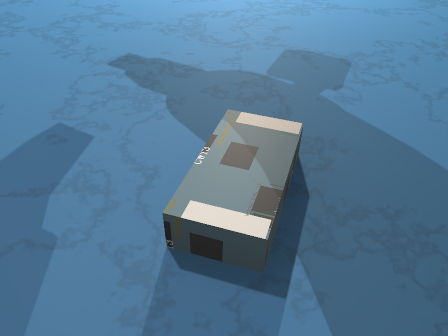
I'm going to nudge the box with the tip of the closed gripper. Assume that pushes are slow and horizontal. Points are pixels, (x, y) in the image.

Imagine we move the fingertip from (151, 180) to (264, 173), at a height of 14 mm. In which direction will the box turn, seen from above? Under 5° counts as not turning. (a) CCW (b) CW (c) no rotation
a
